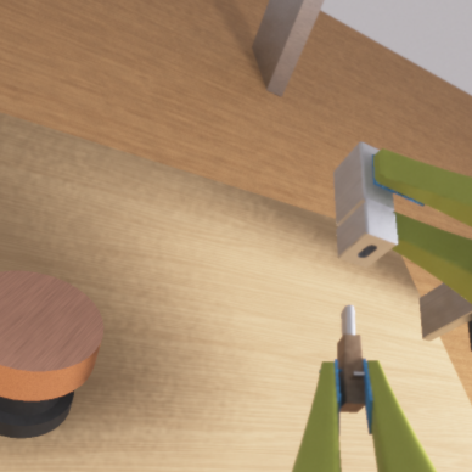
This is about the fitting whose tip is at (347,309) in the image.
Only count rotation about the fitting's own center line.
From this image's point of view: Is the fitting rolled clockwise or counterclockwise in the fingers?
clockwise

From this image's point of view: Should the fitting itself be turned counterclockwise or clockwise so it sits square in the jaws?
counterclockwise

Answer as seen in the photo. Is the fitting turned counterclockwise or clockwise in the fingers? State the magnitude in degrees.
clockwise, 14°
